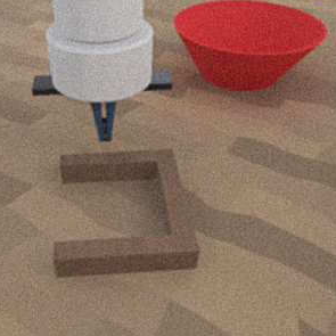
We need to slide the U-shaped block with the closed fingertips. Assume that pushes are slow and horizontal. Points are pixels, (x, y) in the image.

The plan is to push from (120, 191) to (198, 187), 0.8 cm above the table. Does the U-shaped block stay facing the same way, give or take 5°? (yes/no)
no
